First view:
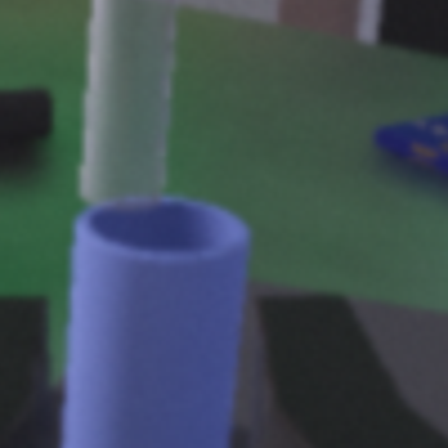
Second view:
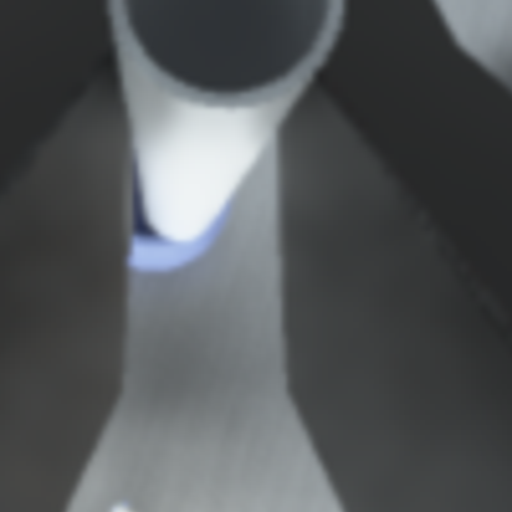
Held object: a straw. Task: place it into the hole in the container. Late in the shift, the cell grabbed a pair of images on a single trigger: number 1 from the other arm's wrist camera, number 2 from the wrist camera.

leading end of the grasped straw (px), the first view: (121, 196)
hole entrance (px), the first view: (163, 225)
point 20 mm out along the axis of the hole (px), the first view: (176, 55)
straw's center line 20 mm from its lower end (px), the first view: (134, 21)
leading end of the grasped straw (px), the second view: (180, 202)
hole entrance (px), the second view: (153, 168)
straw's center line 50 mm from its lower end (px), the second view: (186, 177)
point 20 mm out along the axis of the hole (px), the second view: (153, 156)
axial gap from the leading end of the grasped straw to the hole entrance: 0.0041 m
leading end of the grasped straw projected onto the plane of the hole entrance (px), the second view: (180, 204)
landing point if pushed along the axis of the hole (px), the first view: (119, 230)
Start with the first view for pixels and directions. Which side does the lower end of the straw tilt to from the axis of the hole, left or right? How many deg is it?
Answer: 0°
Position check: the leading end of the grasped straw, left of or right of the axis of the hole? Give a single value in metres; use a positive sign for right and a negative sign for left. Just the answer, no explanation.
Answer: -0.0049
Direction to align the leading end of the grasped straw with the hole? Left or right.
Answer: right
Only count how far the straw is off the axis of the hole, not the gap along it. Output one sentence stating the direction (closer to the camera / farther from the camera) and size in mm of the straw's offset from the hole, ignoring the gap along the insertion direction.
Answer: The straw is 2.4 mm closer to the camera.
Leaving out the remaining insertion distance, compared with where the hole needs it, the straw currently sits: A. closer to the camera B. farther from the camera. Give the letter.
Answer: A
